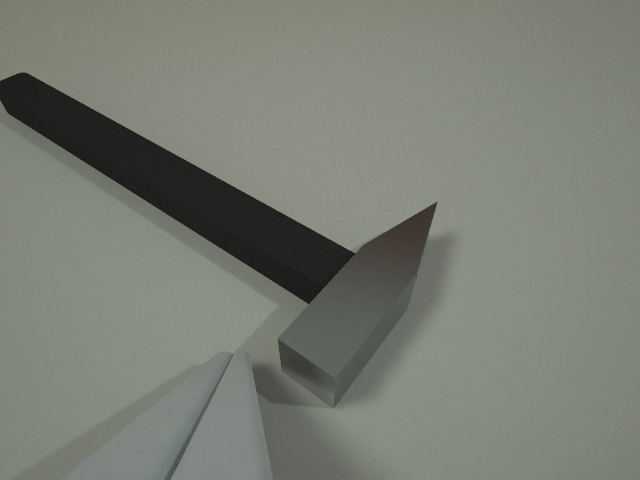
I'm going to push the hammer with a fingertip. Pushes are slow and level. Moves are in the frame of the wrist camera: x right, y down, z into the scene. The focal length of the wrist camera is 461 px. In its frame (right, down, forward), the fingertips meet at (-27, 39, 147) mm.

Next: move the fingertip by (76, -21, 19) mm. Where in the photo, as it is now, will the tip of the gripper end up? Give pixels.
(456, 292)

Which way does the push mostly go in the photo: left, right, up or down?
right

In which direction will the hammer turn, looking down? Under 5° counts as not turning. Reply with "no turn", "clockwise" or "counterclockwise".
counterclockwise

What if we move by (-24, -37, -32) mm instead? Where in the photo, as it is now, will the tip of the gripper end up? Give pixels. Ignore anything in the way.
(112, 249)

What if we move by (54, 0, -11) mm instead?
(411, 373)
